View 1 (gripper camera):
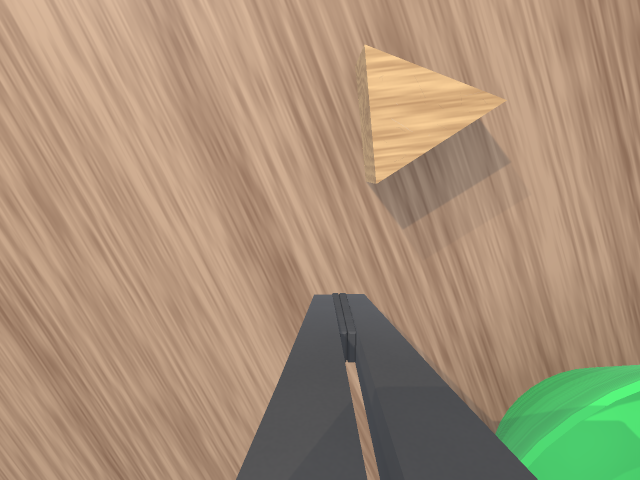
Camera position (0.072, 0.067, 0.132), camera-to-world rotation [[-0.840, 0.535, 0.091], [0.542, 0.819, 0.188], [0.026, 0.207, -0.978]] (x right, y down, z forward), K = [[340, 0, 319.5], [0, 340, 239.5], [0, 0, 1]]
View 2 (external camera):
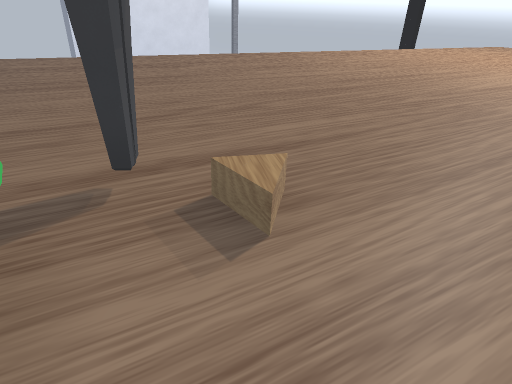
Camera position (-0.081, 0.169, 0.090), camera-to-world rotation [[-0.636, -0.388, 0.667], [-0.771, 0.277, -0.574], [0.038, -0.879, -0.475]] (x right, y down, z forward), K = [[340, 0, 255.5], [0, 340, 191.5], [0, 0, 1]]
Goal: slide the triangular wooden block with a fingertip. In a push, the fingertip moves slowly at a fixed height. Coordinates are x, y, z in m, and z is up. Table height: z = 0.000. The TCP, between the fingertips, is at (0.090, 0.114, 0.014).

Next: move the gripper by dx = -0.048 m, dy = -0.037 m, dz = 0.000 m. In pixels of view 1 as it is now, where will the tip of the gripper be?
(400, 145)

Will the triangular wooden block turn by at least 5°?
Yes.
